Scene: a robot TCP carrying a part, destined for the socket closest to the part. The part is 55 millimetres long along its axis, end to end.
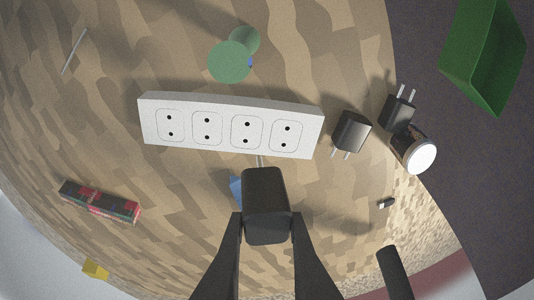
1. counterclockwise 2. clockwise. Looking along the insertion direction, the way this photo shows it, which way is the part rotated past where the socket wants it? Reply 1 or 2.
1
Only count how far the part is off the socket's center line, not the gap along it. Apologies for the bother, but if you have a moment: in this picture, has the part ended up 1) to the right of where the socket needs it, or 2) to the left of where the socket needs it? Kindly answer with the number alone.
1
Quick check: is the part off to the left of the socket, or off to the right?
It's off to the right.
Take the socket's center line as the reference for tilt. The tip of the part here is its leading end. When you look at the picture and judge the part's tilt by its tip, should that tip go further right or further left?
The tip should go further right.
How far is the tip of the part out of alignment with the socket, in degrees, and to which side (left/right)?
4 degrees, left
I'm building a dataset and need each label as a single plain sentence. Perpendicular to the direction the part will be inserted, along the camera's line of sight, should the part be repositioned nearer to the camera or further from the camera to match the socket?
It should be repositioned further from the camera.
